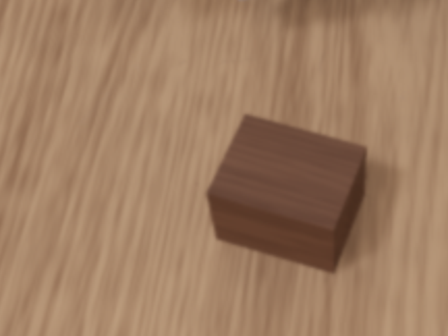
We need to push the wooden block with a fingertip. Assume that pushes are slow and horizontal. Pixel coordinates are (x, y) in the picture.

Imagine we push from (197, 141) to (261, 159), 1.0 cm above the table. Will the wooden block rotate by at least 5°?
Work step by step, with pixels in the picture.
In the picture, it goes mostly right.
The center of mass is at (289, 194). Projected to the push's height, it's at (290, 206).
The push's line passes above the center of mass.
Pushing right, above the center of mass, turns it clockwise.
Answer: Yes.
